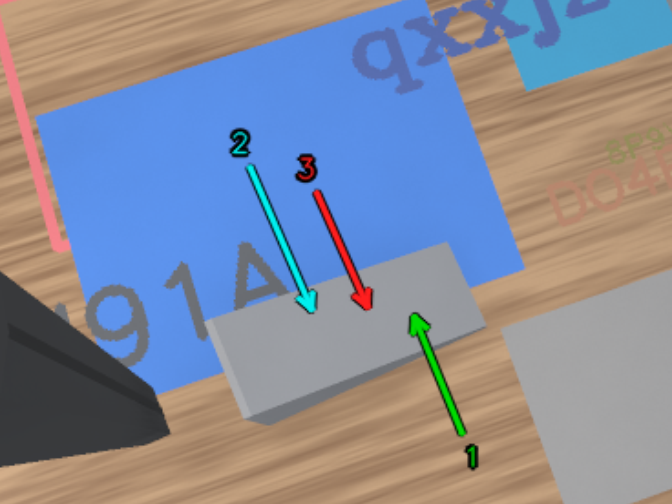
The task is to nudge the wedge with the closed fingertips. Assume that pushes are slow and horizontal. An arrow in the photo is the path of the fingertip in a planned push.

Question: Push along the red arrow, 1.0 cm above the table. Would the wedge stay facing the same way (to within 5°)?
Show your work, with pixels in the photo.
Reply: The push goes from [316, 192] to [367, 306].
In the photo, it goes mostly down.
The center of mass is at [325, 340].
The push's line passes right of the center of mass.
Pushing down, right of the center of mass, turns it clockwise.
Answer: No.
